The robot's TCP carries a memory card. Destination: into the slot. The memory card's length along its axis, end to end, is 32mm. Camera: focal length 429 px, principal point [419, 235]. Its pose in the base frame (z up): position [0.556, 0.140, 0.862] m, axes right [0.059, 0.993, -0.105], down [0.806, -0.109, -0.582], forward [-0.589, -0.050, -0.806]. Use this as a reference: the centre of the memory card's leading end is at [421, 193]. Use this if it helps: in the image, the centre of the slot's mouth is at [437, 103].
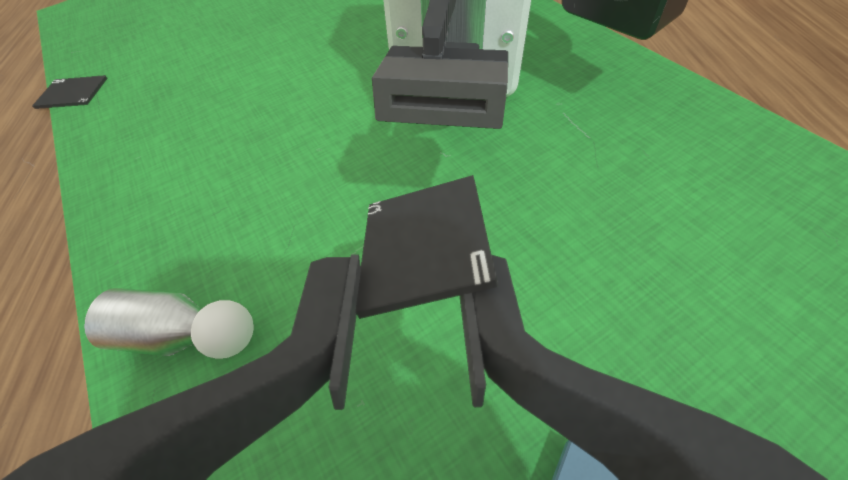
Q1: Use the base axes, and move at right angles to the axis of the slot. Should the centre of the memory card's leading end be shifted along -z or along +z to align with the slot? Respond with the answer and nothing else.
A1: +z
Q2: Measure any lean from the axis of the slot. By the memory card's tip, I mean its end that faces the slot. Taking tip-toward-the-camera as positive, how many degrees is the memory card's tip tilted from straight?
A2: -6 degrees
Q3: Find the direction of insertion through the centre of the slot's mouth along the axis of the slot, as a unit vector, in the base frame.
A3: [-0.95, 0.20, -0.22]
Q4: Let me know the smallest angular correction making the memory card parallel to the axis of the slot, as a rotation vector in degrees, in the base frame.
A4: [3, 3, -10]
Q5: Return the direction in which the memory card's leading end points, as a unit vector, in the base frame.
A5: [-0.96, 0.01, -0.27]
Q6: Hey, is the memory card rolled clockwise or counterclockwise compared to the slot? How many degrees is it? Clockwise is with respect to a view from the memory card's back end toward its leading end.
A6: counterclockwise, 17°
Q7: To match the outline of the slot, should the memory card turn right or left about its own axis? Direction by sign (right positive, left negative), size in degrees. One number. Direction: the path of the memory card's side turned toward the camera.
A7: 17
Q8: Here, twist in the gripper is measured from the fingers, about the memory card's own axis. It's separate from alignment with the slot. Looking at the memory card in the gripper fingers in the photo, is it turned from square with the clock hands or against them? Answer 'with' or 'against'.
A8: against
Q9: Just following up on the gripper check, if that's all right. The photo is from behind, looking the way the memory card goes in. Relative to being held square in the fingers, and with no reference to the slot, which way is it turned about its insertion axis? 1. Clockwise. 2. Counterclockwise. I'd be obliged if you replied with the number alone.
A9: 2
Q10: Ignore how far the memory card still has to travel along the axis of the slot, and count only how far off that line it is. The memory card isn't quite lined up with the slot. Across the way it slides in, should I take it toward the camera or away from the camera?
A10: toward
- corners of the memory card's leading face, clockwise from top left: [369, 203], [473, 174], [475, 182], [372, 211]
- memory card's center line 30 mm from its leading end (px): [424, 291]
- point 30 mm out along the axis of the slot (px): [418, 166]
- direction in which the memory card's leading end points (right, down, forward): [-0.01, -0.62, 0.78]
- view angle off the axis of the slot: 26°
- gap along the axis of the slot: 29 mm
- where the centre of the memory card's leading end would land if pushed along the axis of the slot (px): [438, 129]
